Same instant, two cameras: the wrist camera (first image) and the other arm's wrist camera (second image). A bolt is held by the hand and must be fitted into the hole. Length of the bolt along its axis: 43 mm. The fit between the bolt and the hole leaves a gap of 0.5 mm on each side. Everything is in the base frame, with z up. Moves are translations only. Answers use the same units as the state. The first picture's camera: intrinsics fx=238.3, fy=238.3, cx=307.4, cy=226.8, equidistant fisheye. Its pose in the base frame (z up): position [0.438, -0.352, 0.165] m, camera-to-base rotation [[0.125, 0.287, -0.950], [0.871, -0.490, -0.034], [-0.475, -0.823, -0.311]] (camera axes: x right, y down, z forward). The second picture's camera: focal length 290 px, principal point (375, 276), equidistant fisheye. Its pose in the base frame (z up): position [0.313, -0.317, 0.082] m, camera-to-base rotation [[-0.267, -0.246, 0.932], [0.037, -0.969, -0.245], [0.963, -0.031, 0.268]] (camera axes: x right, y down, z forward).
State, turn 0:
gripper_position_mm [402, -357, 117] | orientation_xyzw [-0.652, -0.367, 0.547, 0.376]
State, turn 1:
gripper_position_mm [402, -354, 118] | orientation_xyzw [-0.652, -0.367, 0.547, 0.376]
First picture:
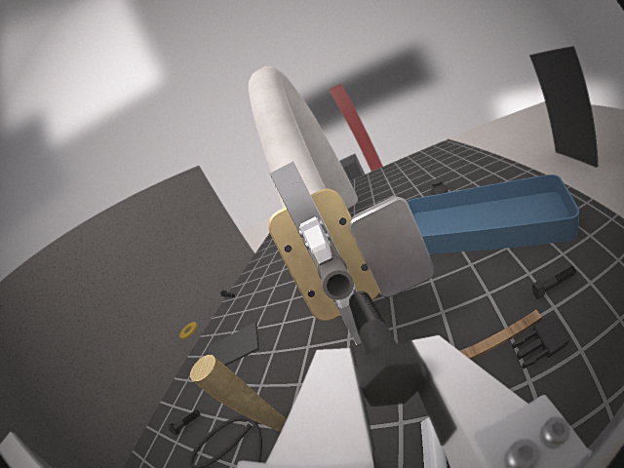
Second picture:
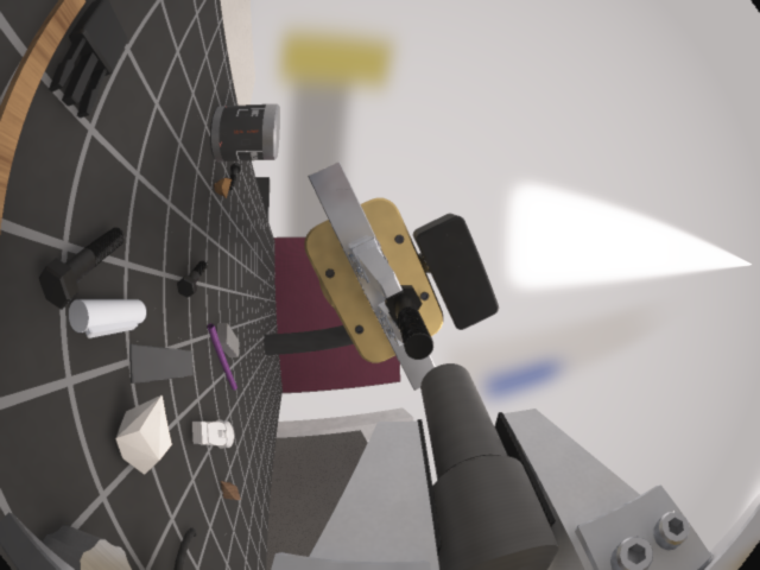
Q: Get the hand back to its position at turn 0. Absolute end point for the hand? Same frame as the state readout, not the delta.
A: [402, -357, 117]
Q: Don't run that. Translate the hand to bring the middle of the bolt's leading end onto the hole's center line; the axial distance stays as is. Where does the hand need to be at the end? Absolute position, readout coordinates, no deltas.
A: [400, -358, 123]
